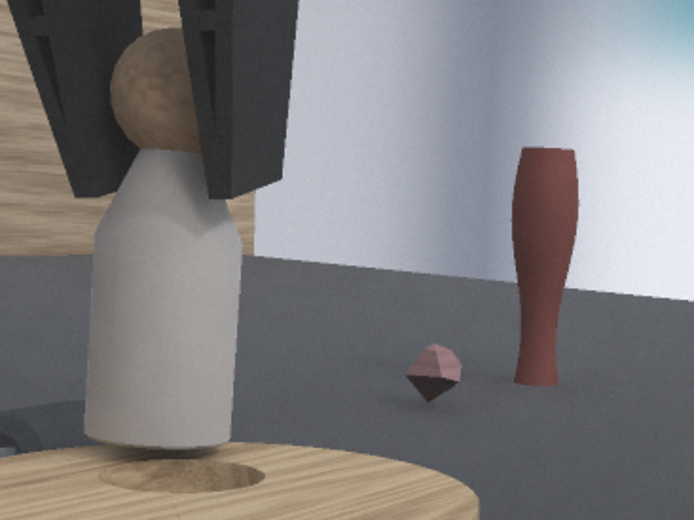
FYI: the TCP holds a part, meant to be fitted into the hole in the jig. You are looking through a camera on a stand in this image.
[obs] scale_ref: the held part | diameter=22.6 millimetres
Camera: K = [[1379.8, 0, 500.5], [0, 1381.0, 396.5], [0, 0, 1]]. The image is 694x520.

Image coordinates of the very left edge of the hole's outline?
[98, 475]

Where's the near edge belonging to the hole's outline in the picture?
[183, 493]

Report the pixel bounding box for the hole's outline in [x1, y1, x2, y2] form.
[98, 459, 264, 493]

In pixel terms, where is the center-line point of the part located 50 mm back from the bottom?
[176, 119]

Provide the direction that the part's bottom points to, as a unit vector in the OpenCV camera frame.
[-0.09, 0.99, 0.11]

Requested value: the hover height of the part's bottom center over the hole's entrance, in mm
2.1 mm

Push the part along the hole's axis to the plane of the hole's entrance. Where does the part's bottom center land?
[157, 451]

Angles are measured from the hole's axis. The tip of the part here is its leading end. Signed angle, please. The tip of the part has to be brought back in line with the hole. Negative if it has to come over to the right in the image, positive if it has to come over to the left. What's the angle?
-3°

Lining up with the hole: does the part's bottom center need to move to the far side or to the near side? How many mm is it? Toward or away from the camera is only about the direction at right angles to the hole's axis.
near side, 18.6 mm

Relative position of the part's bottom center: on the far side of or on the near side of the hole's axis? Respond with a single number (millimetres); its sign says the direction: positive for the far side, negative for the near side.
18.6

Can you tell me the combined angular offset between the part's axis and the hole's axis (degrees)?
3 degrees
